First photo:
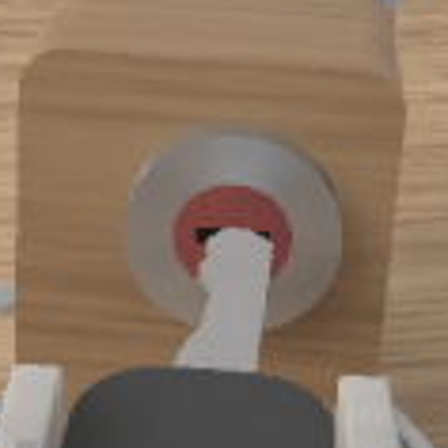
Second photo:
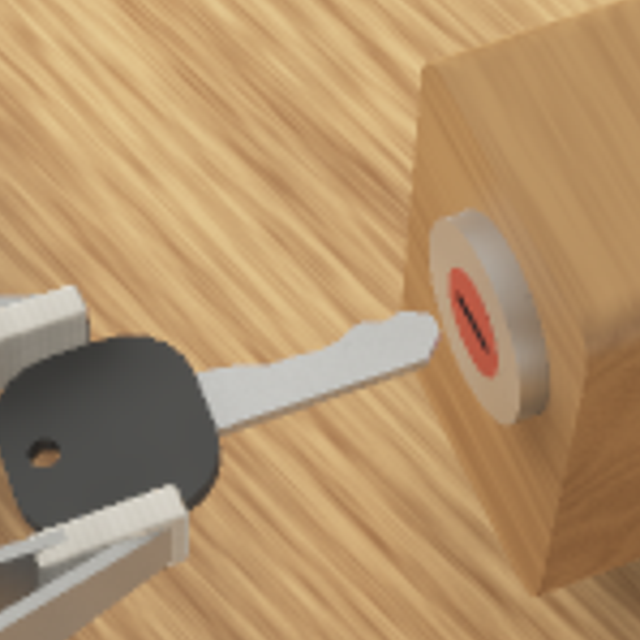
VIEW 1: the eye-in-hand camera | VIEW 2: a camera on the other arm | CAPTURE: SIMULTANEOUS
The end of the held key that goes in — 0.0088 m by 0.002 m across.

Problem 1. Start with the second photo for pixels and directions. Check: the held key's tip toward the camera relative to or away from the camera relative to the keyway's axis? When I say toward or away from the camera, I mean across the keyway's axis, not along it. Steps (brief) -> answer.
The second photo: leading end at (436, 327), keyway at (472, 322)
The first photo: leading end at (237, 236), keyway at (232, 237)
Let g be the gap along the axis, d the offset away from the second photo's camera, and s the offset downward in the second photo
s ≈ -0.9 mm
In the second photo it looks 4.5 mm out along the axis: 0.96 g + 0.28 d = 4.5
In the first photo it looks -0.3 mm out along the axis: 0.45 g + 0.79 d + 0.42 s = -0.3
Solving: g = 5.6 mm, d = -3.1 mm
Answer: toward

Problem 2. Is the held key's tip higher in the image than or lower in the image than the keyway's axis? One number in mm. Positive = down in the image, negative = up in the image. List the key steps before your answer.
Leading end at (436, 327), keyway at (472, 322)
Gap along the axis ≈ 5.6 mm
Pushed straight in, it lands at (476, 313)
Its miss has a component of 7.3 px up in the image
Scale that way ≈ 7.96 px/mm
Offset = 7.3 / 7.96 = 0.9 mm
Answer: -0.9

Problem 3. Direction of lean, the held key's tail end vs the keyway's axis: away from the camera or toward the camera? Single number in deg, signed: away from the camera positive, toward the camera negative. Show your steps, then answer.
If it were straight, the held key would be seen about 75° from end-on
It's seen about 79° from end-on
Its tail end leans 79 - 75 = 4° away from the camera, so its leading end points toward the camera
Answer: +4

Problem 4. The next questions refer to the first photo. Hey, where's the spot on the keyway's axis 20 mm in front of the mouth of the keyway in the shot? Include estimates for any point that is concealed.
(224, 316)

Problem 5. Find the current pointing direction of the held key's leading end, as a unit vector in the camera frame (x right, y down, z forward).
[0.11, -0.42, 0.90]

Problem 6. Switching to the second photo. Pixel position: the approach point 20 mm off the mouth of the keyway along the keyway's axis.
(327, 373)

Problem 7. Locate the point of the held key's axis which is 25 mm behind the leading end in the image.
(248, 391)

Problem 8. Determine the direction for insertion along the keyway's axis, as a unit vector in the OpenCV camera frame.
[0.93, -0.31, 0.18]

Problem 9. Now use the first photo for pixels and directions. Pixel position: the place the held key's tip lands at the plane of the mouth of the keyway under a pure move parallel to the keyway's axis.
(239, 215)
